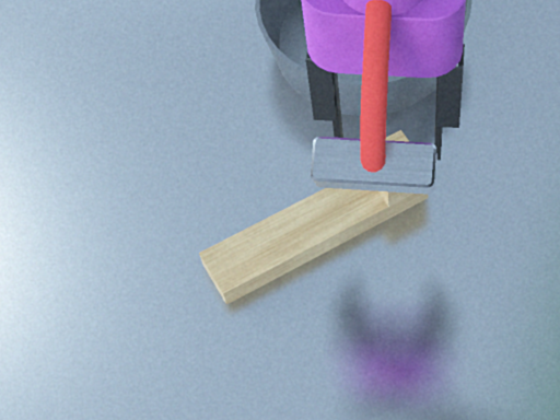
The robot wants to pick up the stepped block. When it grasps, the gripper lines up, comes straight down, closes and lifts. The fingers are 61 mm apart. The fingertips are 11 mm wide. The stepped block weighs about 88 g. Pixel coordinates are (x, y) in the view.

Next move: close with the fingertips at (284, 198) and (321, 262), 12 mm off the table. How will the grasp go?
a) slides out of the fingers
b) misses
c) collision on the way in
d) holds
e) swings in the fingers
d
